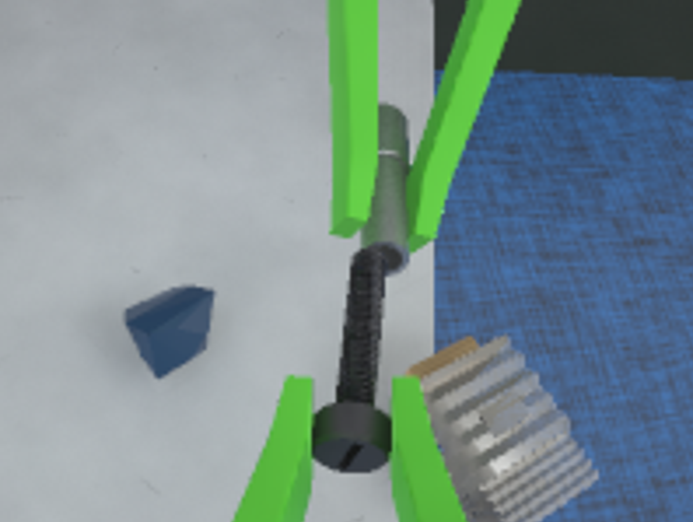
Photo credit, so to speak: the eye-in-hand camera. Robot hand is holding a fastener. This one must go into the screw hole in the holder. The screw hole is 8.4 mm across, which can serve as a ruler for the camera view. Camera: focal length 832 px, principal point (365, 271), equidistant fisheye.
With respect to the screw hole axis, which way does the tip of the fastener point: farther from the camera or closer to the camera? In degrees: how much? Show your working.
If it were straight, the fastener would be seen about 45° from end-on
It's seen about 48° from end-on
Its tail end leans 48 - 45 = 3° farther from the camera, so its tip points closer to the camera
So: Closer, 3°
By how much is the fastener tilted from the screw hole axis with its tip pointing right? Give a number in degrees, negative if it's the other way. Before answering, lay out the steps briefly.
Tip at (369, 259)
30 mm back along its center line: (358, 371)
If it were straight, that would be at (369, 367)
The difference has a component of 11.8 px left
At about 5.06 px/mm, that's 11.8 / 5.06 = 2.3 mm
Its tail end leans asin(2.3 / 30) = 4° that way, so its tip points right
So: 4
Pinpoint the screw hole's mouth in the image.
(384, 259)
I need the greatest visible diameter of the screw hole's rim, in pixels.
37 px
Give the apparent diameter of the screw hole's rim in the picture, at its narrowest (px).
26 px
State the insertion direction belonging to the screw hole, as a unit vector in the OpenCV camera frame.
[0.00, -0.72, 0.70]
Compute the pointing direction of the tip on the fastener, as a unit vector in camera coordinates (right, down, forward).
[0.08, -0.75, 0.66]
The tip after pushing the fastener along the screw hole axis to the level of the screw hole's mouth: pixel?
(369, 253)
